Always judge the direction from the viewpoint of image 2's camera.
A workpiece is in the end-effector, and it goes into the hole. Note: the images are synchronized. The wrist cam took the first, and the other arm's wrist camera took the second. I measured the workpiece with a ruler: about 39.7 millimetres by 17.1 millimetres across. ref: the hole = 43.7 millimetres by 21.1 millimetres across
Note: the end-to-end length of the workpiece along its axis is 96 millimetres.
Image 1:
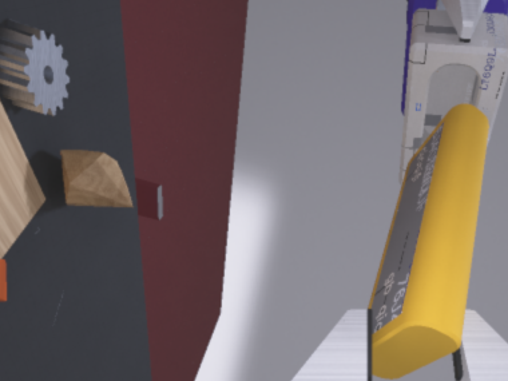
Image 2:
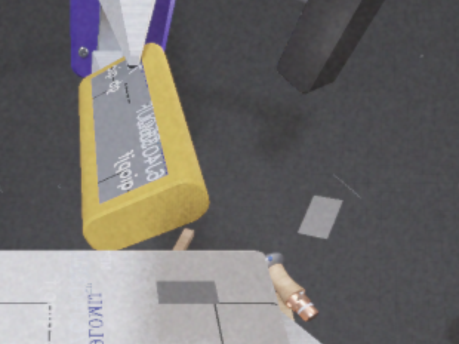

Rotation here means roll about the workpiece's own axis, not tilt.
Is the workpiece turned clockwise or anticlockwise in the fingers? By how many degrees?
29° anticlockwise

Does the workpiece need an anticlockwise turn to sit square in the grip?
No
